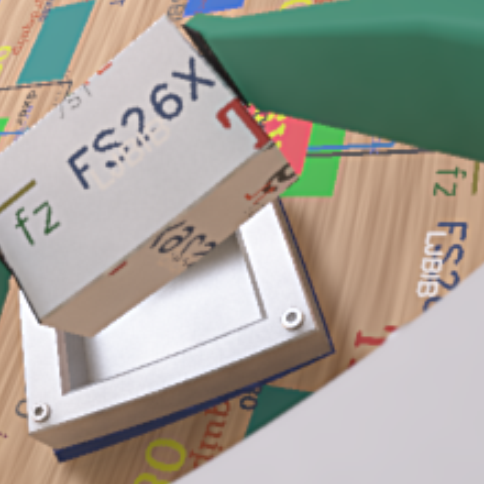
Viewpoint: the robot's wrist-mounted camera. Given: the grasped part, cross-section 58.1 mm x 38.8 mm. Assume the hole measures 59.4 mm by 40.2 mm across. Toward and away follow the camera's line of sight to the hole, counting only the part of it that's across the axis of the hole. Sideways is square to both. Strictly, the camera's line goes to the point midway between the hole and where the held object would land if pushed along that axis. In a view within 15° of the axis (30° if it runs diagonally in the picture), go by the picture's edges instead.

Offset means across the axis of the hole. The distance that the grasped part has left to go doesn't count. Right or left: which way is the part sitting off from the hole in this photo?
right
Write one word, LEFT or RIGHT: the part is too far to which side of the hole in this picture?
RIGHT
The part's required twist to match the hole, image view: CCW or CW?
CW
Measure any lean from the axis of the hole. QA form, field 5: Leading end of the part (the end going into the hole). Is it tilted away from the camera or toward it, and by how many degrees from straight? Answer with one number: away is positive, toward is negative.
15°
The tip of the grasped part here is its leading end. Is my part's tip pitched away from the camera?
Yes.
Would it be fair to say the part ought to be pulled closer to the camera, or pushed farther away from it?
pushed
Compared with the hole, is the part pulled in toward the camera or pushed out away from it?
Pulled in
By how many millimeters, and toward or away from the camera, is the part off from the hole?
16 mm toward the camera.
